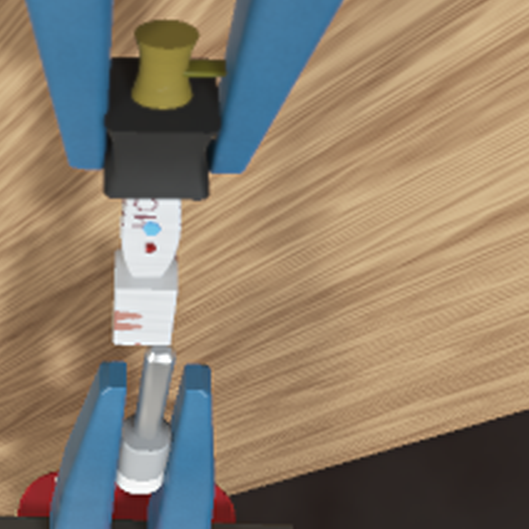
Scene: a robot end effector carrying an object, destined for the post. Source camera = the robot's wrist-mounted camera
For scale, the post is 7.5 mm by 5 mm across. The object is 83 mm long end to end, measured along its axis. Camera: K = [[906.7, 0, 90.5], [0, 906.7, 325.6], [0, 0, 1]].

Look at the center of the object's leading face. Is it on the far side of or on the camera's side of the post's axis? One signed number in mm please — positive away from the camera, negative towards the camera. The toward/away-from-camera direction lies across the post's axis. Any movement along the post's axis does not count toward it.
5
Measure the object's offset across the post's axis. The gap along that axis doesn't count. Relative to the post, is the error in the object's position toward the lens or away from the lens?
Away from the lens
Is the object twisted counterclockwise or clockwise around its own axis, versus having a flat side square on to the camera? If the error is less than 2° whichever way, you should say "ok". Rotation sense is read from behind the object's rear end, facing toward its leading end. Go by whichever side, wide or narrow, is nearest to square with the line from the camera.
Counterclockwise
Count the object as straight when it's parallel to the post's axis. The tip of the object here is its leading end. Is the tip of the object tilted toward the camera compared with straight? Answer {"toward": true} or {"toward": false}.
{"toward": true}
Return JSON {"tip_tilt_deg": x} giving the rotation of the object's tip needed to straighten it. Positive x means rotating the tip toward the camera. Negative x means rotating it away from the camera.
{"tip_tilt_deg": -2}
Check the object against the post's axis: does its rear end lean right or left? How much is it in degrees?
Left, 2°
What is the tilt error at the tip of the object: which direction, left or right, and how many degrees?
Right, 2°
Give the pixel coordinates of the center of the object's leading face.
(141, 326)
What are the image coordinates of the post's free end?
(161, 350)
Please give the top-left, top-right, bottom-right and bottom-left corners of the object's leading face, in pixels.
(113, 306), (169, 307), (170, 346), (112, 345)
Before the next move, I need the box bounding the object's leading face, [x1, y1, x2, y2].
[112, 306, 170, 346]
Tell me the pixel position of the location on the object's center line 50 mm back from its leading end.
(154, 178)
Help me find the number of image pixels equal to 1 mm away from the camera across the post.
3.7
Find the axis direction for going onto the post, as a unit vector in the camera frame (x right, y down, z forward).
[-0.02, 0.52, 0.85]
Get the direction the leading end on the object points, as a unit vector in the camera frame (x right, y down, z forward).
[0.00, 0.56, 0.83]
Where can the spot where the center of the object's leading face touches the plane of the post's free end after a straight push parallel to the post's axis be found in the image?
(141, 327)
